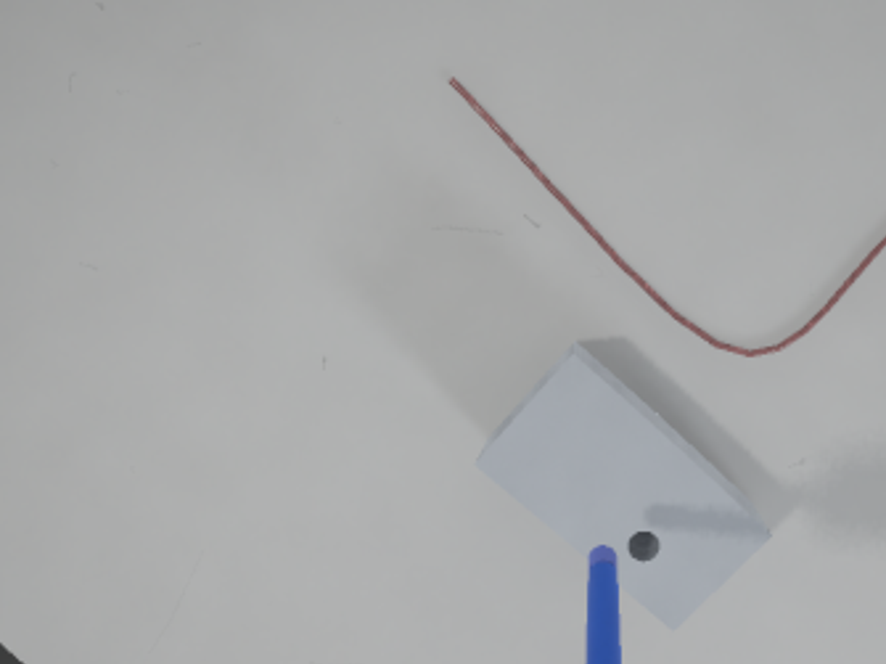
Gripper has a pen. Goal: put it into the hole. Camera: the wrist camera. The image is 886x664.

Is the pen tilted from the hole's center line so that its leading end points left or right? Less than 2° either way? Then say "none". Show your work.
Leading end at (602, 556)
50 mm back along its center line: (603, 652)
If it were straight, that would be at (606, 641)
The difference has a component of 4.4 px left
At about 4.77 px/mm, that's 4.4 / 4.77 = 0.9 mm
Its back end leans asin(0.9 / 50) = 1° that way, so its leading end points right
Answer: none
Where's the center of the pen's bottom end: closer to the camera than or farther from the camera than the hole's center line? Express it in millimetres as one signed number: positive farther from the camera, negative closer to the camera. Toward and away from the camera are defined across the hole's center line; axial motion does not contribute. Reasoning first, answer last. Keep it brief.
Leading end at (602, 556), hole at (643, 546)
Gap along the axis ≈ 34.6 mm
Pushed straight in, it lands at (601, 516)
Its miss has a component of 34.5 px closer to the camera
Scale that way ≈ 3.13 px/mm
Offset = 34.5 / 3.13 = 11.0 mm
Answer: -11.0
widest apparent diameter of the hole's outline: 32 px
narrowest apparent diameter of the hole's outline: 30 px
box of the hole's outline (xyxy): [627, 531, 659, 561]
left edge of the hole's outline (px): (627, 548)
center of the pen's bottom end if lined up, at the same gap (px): (651, 590)
